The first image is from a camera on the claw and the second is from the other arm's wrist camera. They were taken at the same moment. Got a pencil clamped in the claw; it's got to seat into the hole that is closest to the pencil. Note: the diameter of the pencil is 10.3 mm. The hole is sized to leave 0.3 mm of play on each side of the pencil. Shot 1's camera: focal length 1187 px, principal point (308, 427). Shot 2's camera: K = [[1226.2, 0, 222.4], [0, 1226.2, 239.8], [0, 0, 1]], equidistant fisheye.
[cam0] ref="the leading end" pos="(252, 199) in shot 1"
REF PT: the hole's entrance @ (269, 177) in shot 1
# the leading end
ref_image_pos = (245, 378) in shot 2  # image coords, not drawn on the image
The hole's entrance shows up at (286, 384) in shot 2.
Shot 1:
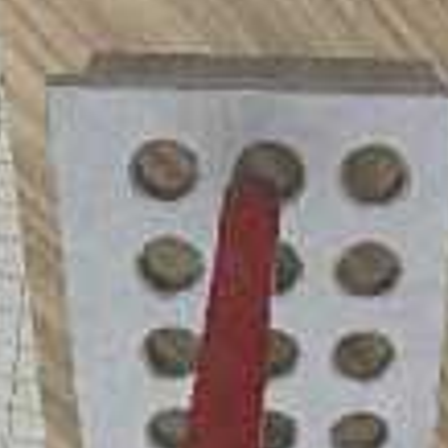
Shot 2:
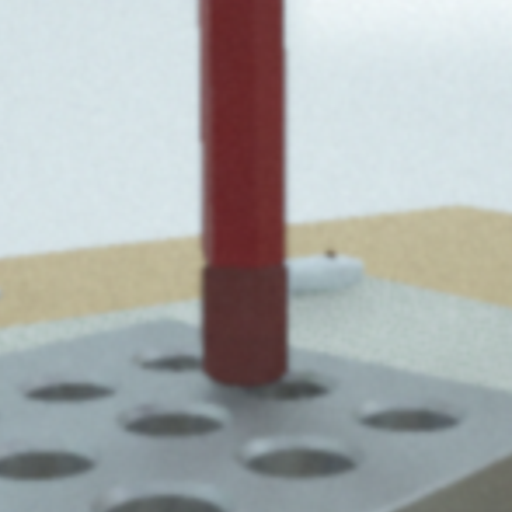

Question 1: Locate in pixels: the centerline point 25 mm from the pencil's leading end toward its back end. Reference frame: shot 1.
(245, 261)

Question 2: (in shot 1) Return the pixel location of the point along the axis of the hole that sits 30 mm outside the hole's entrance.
(263, 250)

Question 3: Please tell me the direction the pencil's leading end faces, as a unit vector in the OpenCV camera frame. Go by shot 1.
[0.00, -0.55, 0.84]

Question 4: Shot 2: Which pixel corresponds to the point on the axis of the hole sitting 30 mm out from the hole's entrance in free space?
(284, 129)

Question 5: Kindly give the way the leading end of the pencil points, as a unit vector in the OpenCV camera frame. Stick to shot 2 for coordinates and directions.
[0.01, 0.99, 0.16]

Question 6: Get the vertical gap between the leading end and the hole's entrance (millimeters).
1.0

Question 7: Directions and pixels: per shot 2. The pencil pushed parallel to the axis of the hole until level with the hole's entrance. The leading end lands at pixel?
(245, 386)

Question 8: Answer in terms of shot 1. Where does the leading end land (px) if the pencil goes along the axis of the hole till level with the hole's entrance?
(252, 197)
